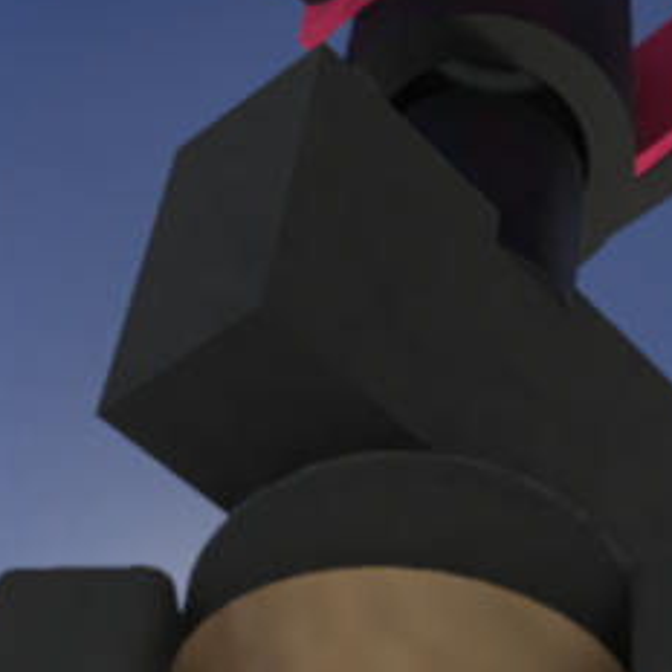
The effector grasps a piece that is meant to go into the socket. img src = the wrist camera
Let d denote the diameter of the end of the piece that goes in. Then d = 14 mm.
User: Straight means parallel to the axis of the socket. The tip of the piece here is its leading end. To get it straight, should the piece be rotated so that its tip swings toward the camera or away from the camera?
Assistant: Away from the camera
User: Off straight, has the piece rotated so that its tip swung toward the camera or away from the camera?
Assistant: Toward the camera
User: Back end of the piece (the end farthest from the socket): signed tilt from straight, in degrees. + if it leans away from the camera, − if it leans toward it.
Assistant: 9°
